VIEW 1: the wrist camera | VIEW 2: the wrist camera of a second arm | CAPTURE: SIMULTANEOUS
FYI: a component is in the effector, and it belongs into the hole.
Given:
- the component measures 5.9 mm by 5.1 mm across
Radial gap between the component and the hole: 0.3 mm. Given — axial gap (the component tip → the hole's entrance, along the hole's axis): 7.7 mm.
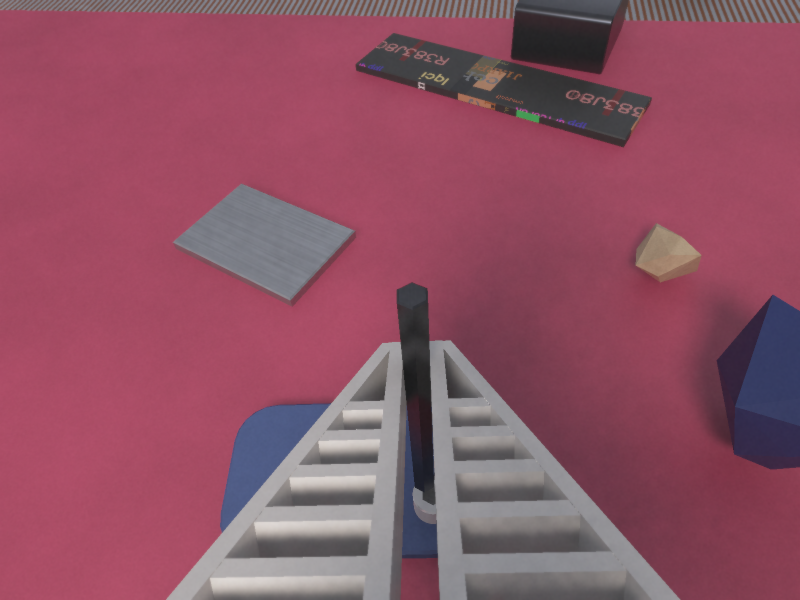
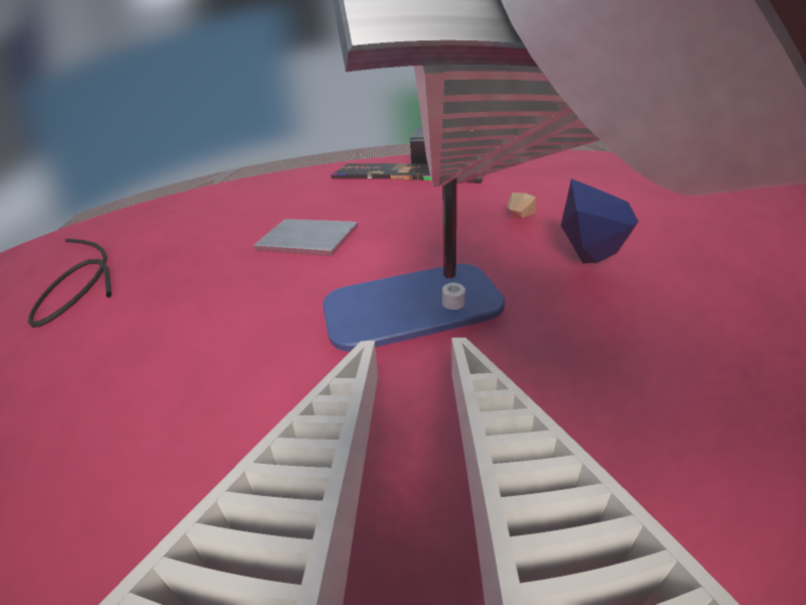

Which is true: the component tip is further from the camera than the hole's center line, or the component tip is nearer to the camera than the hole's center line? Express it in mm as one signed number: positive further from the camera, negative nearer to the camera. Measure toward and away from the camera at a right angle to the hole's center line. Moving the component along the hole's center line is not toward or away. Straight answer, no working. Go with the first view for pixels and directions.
0.2

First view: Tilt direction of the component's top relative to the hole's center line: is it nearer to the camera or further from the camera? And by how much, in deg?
0°

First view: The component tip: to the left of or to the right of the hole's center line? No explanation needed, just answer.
left

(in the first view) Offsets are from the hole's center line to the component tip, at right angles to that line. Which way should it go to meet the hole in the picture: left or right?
Right
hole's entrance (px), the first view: (432, 493)
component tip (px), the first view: (424, 482)
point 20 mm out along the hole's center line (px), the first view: (431, 463)
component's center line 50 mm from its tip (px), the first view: (418, 386)
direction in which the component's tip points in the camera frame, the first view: [0.06, 0.63, 0.77]
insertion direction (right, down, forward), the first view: [0.06, 0.64, 0.77]
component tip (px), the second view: (449, 276)
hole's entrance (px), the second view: (453, 288)
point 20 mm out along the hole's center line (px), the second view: (454, 252)
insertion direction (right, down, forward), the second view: [0.07, 0.79, 0.61]
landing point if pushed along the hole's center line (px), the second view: (449, 289)
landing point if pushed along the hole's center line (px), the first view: (425, 493)

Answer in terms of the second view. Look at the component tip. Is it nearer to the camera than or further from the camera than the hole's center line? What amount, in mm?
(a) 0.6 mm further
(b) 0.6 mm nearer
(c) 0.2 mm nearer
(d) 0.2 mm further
b

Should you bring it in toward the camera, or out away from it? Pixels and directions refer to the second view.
Out away from it
